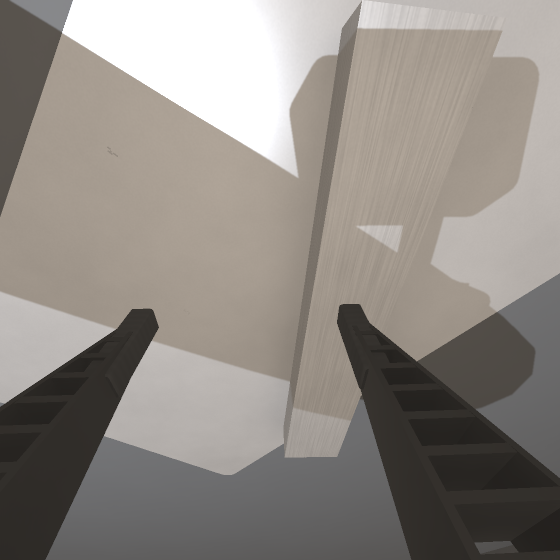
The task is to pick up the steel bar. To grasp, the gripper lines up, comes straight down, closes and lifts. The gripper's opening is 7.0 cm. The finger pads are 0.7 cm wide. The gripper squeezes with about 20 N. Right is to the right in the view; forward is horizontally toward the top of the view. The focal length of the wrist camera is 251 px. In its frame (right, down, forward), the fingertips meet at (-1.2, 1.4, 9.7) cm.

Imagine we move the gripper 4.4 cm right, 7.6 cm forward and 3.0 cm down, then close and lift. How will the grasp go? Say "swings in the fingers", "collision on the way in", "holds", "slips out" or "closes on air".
swings in the fingers

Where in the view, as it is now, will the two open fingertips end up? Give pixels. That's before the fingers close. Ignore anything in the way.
(266, 81) and (471, 81)

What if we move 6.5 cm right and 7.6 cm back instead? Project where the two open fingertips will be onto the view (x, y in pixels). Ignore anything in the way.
(311, 422) and (437, 418)

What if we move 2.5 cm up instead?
(125, 371) and (356, 364)

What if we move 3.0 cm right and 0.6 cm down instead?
(236, 307) and (405, 303)

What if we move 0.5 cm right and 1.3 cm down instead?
(179, 298) and (341, 294)

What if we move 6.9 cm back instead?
(190, 420) and (322, 415)

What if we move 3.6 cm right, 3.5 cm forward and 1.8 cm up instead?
(237, 254) and (504, 250)

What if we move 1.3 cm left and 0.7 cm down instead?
(131, 307) and (302, 303)
